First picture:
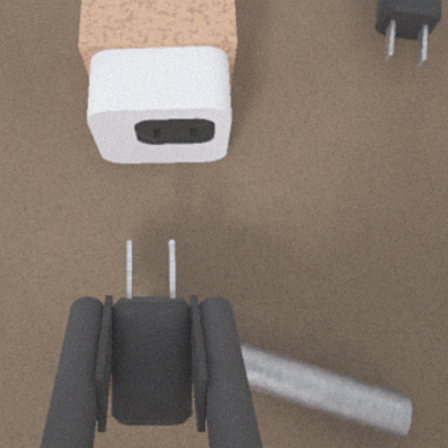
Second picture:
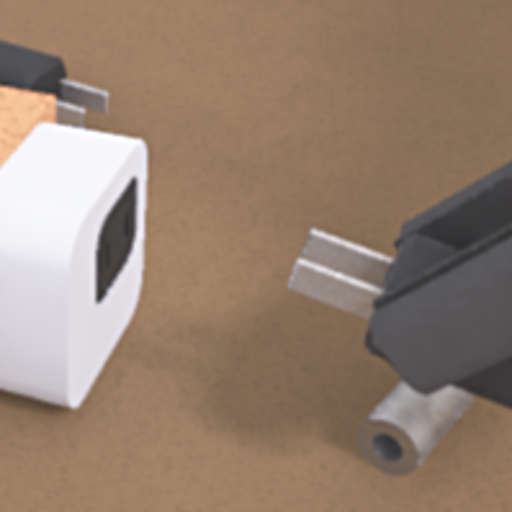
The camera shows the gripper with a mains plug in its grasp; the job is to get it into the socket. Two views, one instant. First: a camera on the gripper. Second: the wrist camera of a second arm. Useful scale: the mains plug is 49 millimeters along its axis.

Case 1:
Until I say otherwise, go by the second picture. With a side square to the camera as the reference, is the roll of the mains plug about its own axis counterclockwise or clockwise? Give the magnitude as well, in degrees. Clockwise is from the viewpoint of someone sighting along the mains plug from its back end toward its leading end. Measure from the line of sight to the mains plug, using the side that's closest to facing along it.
Counterclockwise, 30 deg
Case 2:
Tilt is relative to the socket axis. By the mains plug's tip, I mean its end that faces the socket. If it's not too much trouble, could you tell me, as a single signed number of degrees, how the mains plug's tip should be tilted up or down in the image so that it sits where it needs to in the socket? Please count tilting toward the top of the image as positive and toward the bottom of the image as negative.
-9°
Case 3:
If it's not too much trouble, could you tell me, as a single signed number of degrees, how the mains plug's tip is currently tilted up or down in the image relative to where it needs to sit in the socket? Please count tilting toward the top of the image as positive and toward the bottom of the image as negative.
+9°
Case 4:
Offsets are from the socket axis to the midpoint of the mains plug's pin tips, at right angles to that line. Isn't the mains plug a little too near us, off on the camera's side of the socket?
Yes
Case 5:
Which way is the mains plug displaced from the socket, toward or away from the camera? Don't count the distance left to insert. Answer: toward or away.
toward
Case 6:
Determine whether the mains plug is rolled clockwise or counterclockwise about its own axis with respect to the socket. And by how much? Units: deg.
Clockwise, 4 deg
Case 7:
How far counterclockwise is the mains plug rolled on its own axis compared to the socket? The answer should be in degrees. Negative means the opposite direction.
-4
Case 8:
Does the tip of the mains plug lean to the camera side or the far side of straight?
It leans to the camera side, by 6°.
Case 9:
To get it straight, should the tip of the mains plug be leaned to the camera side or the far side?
Lean it 6° to the far side.
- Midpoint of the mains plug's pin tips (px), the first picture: (150, 240)
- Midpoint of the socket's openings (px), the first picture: (175, 132)
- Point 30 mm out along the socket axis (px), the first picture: (176, 215)
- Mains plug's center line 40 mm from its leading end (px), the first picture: (151, 381)
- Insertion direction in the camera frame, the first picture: [0.01, -0.92, 0.39]
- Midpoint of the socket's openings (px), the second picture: (117, 240)
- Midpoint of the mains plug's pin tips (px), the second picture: (299, 257)
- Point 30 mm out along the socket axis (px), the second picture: (252, 269)
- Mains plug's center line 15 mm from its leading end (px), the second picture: (373, 285)
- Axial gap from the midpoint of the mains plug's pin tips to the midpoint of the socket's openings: 40.5 mm
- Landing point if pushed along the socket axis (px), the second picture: (106, 217)
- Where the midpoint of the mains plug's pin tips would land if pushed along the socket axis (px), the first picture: (151, 120)
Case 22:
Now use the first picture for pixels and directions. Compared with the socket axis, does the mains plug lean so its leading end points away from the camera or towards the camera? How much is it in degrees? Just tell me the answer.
Towards, 11 deg
